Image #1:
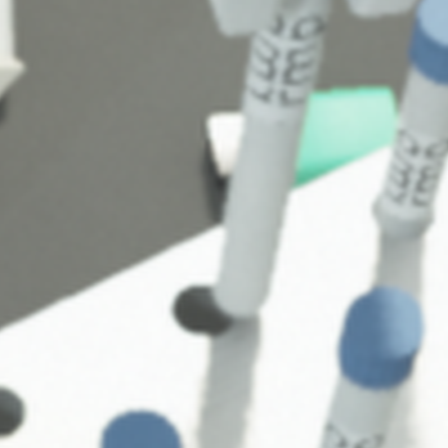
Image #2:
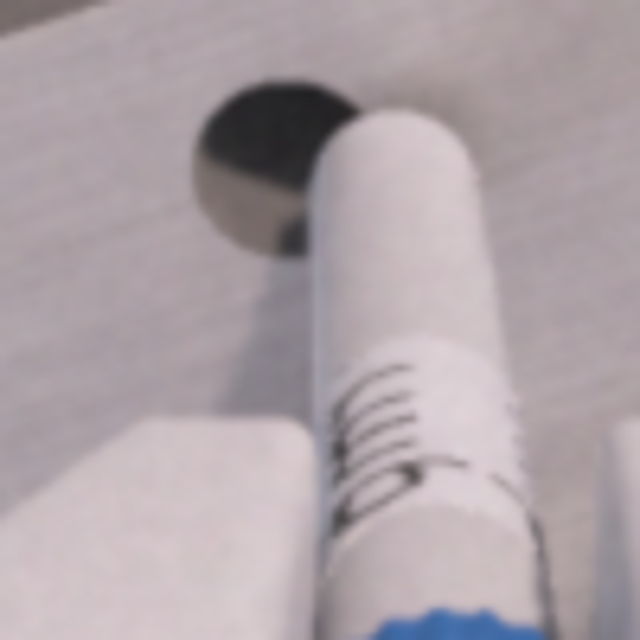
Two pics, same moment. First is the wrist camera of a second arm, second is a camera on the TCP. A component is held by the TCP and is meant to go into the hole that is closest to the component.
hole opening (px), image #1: (203,309)
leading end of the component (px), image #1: (242,296)
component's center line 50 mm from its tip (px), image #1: (291,22)
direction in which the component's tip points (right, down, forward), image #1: [-0.01, 0.53, 0.85]
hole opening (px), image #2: (287,169)
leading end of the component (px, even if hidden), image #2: (393,187)
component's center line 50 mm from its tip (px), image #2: (429,557)
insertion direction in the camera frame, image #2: [-0.03, -0.25, 0.97]
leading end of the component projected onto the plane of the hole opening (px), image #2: (394,170)
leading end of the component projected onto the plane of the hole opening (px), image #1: (240,305)
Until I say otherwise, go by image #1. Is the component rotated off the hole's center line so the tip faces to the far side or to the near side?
near side
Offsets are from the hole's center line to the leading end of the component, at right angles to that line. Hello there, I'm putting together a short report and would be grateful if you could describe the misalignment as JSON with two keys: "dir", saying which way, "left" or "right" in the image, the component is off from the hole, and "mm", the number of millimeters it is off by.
{"dir": "right", "mm": 5.1}
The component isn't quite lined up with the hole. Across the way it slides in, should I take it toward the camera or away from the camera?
toward
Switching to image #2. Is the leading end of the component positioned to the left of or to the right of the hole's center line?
right
